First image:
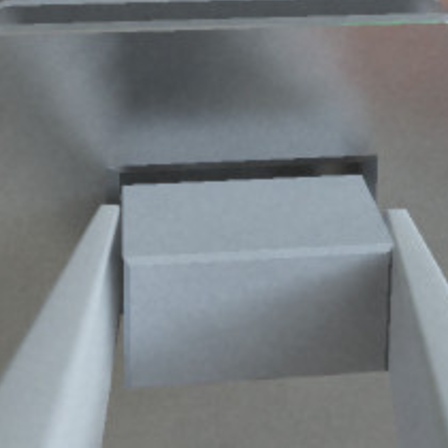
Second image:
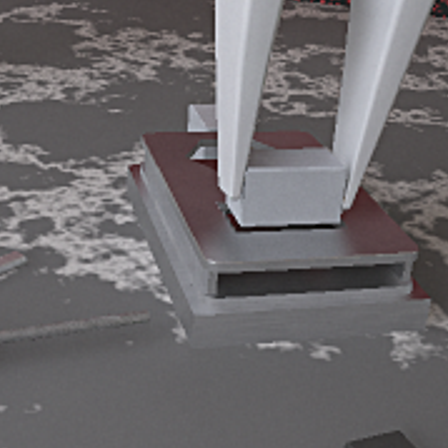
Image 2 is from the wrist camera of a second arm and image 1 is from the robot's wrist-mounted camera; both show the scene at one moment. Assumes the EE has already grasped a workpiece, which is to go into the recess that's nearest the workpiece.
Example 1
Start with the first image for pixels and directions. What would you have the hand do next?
It's lined up and straight, so slide it straight in.
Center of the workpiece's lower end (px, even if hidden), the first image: (242, 236)
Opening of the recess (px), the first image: (243, 235)
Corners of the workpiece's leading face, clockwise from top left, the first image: (128, 187), (354, 177), (351, 282), (129, 295)
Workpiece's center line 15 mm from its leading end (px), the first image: (254, 290)
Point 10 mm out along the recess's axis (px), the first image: (251, 270)
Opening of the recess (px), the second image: (282, 215)
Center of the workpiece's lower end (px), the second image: (282, 215)
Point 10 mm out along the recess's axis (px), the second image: (284, 190)
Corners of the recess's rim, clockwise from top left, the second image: (223, 205), (321, 202), (341, 225), (238, 230)
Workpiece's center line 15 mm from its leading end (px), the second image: (286, 176)
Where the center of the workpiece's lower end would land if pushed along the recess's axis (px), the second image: (282, 215)
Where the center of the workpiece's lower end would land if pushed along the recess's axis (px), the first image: (242, 235)
